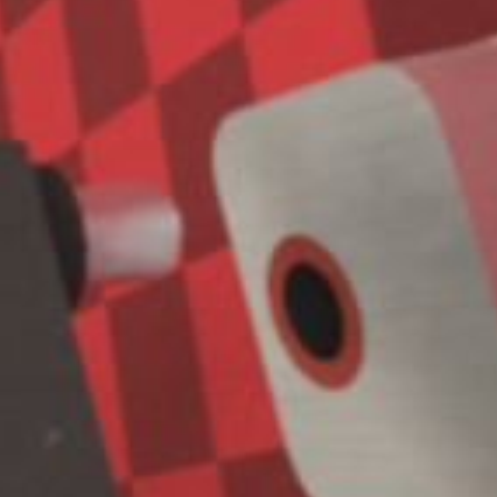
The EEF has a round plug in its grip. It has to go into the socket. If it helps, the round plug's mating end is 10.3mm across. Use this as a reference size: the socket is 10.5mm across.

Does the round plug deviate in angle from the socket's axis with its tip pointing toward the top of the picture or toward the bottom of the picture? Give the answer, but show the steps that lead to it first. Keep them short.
Tip at (163, 229)
10 mm back along its center line: (82, 237)
If it were straight, that would be at (81, 248)
The difference has a component of 10.1 px toward the top of the picture
At about 9.76 px/mm, that's 10.1 / 9.76 = 1.0 mm
Its back end leans asin(1.0 / 10) = 6° that way, so its tip points toward the bottom of the picture
=> down
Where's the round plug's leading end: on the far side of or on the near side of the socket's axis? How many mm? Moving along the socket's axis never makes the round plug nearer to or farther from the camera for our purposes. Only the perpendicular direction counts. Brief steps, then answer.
Tip at (163, 229), socket at (313, 311)
Gap along the axis ≈ 11.0 mm
Pushed straight in, it lands at (248, 210)
Its miss has a component of 33.1 px to the far side
Scale that way ≈ 5.11 px/mm
Offset = 33.1 / 5.11 = 6.5 mm
=> far side, 6.5 mm
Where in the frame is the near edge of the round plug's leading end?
(180, 224)
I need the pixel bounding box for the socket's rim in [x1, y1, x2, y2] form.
[282, 261, 345, 362]
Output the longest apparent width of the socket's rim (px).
106 px
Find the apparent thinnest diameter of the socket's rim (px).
56 px
